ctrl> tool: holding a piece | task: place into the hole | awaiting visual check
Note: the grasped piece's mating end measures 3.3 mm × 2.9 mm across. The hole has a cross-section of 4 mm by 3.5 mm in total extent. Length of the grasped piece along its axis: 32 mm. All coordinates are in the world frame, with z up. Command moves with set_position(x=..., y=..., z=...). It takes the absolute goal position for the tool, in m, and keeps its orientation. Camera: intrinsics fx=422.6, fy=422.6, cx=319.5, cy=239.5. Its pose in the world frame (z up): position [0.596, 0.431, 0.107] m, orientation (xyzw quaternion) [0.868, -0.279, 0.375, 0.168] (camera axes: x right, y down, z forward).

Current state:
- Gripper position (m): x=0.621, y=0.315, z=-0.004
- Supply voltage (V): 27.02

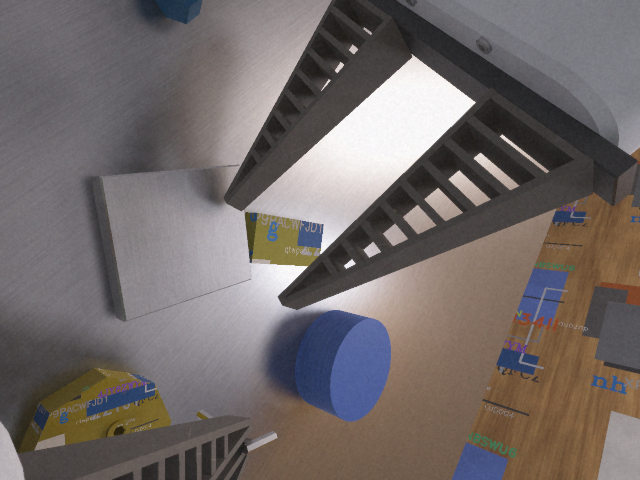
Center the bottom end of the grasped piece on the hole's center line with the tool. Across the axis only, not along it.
set_position(x=0.600, y=0.328, z=-0.004)

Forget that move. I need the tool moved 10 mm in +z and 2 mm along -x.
set_position(x=0.619, y=0.315, z=0.006)
